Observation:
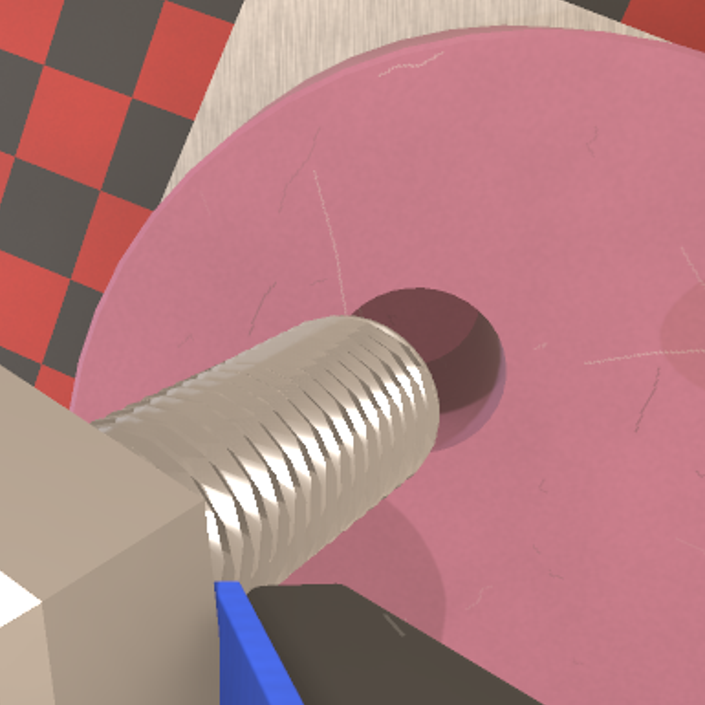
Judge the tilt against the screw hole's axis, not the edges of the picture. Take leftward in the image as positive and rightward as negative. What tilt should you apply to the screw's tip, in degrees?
21°
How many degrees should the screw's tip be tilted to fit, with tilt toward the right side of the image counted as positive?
-21°
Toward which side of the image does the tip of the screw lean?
Right
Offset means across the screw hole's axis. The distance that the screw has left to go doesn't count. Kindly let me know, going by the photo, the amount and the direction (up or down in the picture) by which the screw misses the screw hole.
Up, 1 mm
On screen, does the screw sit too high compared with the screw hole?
Yes
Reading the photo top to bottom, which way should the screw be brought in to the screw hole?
Toward the bottom
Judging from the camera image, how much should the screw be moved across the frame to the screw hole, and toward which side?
7 mm toward the right
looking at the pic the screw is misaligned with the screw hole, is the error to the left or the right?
to the left
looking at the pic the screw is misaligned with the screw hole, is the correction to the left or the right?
to the right
